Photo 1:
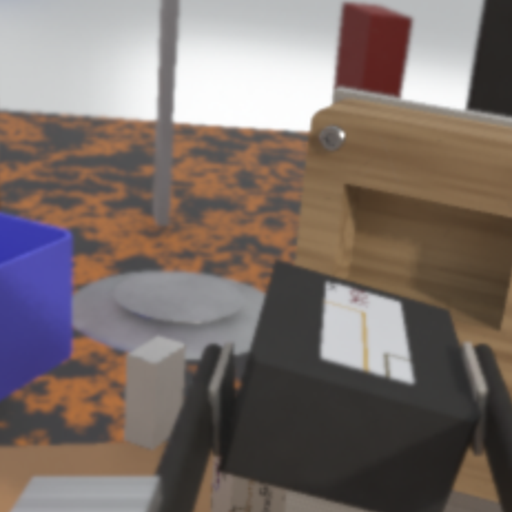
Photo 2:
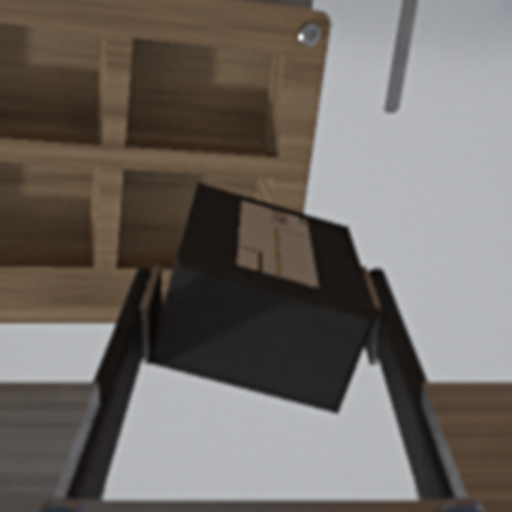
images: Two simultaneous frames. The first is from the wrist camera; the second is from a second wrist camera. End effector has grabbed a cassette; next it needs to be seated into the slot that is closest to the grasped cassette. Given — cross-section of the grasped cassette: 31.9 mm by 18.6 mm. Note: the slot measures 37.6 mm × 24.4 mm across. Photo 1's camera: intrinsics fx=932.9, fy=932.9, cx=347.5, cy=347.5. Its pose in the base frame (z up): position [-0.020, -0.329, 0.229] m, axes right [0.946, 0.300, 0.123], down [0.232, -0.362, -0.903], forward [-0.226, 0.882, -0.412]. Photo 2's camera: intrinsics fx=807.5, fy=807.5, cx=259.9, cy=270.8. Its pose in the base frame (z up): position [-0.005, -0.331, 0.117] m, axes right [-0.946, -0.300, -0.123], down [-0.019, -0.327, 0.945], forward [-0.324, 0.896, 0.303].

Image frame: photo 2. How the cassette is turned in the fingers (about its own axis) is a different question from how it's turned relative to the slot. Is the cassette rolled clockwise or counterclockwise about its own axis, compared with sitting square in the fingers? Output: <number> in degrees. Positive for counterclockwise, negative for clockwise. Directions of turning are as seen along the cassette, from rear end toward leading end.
-17
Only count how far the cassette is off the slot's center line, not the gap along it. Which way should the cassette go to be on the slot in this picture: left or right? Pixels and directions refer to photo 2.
left
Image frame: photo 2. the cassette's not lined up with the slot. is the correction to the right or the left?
to the left
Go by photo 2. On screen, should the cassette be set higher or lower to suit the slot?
lower
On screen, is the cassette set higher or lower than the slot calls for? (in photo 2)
higher
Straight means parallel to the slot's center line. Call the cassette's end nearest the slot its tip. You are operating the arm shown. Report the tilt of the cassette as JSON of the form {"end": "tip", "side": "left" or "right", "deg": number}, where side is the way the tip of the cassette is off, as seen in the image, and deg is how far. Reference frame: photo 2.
{"end": "tip", "side": "right", "deg": 17}
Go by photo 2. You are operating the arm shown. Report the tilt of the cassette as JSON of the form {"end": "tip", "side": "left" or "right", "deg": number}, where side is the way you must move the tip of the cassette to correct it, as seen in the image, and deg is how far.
{"end": "tip", "side": "left", "deg": 17}
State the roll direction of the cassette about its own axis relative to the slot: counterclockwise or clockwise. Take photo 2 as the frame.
Clockwise
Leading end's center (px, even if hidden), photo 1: [347, 330]
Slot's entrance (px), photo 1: [422, 257]
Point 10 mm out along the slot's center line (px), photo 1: [410, 271]
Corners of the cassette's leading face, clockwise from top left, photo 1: [279, 264], [441, 311], [412, 393], [255, 349]
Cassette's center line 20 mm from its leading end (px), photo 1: [347, 373]
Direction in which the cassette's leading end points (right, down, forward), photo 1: [0.00, -0.36, 0.93]
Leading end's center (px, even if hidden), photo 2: [260, 244]
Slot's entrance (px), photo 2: [196, 223]
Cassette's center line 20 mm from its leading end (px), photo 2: [260, 280]
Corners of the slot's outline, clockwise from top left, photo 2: [123, 169], [275, 178], [263, 271], [115, 268]
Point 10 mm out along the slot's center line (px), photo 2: [206, 234]
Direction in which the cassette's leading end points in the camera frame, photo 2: [0.00, -0.36, 0.93]
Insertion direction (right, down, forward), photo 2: [-0.30, -0.33, 0.90]
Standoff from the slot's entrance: 34 mm
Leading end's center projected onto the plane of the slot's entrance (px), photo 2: [219, 203]
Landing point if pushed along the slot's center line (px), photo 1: [395, 275]
